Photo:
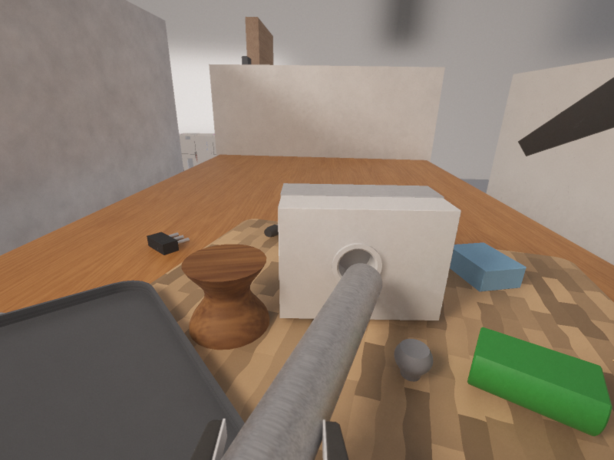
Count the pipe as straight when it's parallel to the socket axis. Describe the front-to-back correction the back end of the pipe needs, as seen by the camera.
Leaning away from the camera
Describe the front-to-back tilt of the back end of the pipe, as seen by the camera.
Leaning toward the camera
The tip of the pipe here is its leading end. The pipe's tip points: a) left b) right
b
